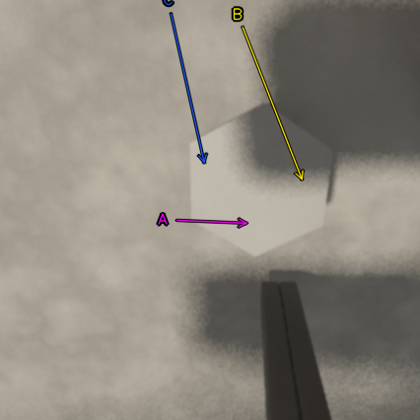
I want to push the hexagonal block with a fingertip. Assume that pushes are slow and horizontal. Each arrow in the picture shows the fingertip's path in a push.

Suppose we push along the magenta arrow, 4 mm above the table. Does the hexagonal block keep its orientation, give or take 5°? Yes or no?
No
